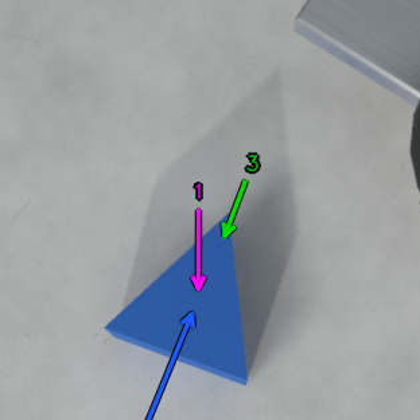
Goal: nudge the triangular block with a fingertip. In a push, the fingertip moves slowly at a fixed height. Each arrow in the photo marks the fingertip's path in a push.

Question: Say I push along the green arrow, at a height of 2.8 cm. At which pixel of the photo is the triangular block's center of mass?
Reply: (194, 312)

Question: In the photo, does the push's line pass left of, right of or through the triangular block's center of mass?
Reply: Through it

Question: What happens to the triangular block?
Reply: It slides along with almost no turn.
